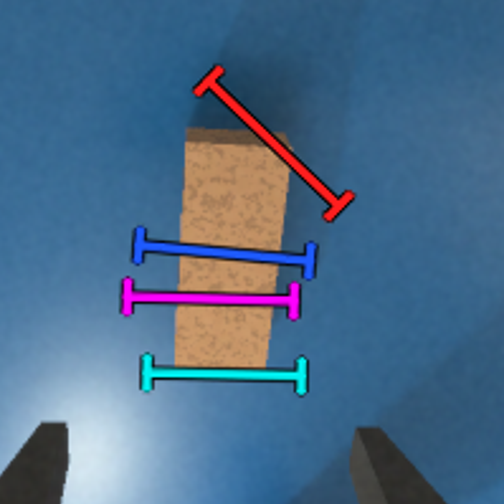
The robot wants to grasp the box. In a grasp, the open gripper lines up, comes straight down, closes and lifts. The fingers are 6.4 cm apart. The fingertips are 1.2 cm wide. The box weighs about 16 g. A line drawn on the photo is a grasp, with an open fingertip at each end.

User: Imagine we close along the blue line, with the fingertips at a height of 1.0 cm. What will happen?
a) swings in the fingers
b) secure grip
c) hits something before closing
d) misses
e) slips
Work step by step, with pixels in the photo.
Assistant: Open fingertips: (139, 245) and (309, 260)
Way in: clear.
The fingers overlap it by 1.1 cm from their tips.
Width at the pads: 3.5 cm
Once gripped, the pads press on it head-on.
Weight: about 16 g
Center of mass: (227, 255), 0.1 cm horizontally from the middle of where it's gripped
The pads can hold that.
Answer: b
